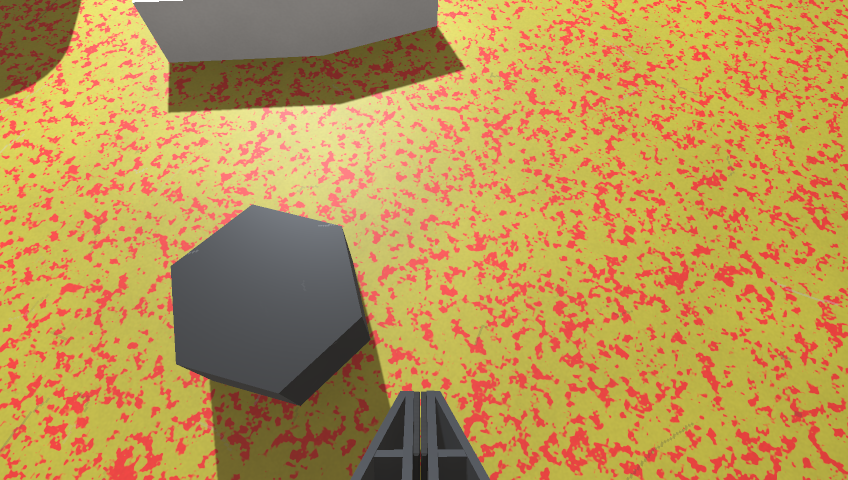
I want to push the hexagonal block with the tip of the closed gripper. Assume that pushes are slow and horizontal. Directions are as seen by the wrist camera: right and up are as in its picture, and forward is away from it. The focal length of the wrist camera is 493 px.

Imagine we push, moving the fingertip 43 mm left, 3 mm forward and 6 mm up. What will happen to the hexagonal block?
It slides, and turns clockwise by about 40° (seen from above).

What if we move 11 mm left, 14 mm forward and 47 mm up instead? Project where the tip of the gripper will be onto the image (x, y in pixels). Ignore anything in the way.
(377, 200)

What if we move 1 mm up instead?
(420, 414)
